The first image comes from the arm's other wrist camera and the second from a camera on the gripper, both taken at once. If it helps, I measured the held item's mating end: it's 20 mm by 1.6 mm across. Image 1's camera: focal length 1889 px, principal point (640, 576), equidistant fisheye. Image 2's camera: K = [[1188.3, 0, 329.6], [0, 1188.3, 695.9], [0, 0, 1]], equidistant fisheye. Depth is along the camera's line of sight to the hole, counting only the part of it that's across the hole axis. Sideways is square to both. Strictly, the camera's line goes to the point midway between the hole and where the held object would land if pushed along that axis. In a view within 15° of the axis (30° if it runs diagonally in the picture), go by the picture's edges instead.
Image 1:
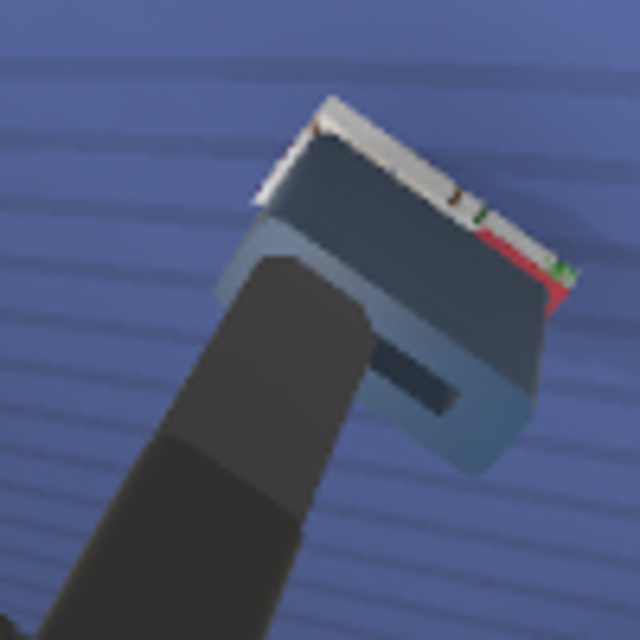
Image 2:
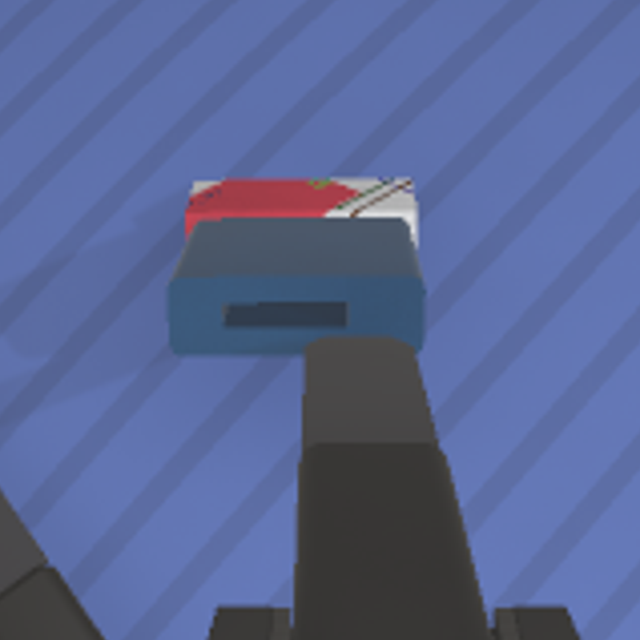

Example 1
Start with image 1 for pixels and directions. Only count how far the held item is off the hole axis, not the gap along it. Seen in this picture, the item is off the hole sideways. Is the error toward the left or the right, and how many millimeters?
Toward the left, 12 mm
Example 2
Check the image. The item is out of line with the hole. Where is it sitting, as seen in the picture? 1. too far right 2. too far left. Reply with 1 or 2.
2
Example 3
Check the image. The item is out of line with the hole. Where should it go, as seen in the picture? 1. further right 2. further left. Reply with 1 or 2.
1
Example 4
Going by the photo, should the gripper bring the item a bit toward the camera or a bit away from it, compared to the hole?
A bit away from the camera, 8 mm.
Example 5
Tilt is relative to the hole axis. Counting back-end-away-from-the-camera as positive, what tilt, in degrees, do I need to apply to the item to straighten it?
-3 degrees
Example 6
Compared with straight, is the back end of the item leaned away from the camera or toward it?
Away from the camera
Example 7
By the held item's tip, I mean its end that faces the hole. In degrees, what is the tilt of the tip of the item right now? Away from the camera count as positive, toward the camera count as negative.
-3°
